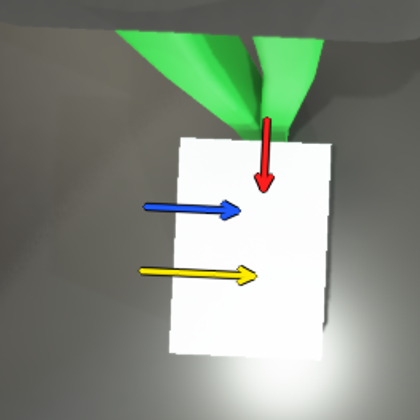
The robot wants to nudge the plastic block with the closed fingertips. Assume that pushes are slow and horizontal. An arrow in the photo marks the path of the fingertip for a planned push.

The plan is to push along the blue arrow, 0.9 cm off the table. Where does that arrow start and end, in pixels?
From (146, 206) to (236, 210)

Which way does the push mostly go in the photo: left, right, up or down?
right

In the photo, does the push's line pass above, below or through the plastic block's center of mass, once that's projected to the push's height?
Above it

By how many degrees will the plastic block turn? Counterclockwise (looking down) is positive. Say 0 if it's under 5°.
-19
